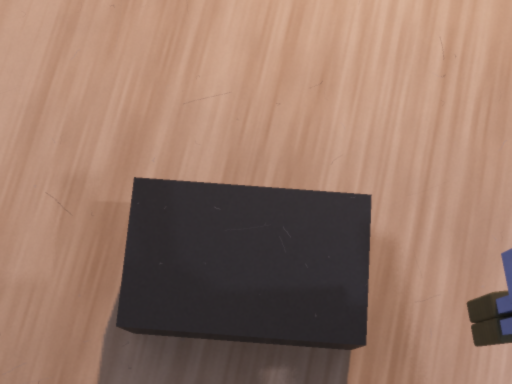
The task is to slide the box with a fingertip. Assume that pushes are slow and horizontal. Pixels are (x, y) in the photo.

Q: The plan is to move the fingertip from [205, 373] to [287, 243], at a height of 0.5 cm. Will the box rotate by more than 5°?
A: Yes.
